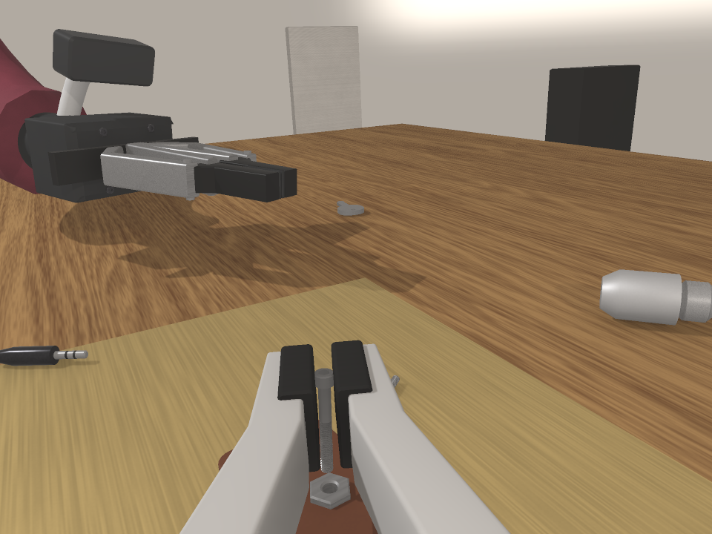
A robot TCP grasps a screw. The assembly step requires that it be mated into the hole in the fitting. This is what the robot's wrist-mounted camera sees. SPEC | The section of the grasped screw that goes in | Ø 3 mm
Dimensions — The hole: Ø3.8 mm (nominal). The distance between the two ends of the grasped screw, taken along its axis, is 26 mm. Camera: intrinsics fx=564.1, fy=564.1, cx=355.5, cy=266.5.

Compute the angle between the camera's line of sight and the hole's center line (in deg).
49
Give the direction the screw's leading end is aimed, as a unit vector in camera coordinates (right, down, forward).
[0.01, 0.95, 0.30]
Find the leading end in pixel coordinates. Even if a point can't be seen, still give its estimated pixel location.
(327, 469)
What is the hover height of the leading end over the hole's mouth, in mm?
5.7
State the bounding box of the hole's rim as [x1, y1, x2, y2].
[322, 481, 337, 492]
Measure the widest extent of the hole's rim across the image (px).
16
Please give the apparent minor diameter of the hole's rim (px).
11
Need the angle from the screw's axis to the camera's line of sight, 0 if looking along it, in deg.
53
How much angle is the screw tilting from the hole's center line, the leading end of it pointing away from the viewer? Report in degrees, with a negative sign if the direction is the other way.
-2
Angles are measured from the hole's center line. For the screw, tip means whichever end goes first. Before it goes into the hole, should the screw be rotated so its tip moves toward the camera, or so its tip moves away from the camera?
It should be rotated so its tip moves away from the camera.
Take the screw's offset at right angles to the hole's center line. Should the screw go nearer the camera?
No
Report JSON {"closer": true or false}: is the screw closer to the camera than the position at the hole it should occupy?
{"closer": true}
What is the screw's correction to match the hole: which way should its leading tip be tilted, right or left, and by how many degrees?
Right, 2 degrees
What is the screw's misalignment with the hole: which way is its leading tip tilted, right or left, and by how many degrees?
Left, 2 degrees
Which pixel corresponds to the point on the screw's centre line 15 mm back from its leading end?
(325, 413)
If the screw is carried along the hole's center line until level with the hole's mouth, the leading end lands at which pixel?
(328, 488)
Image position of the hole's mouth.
(329, 486)
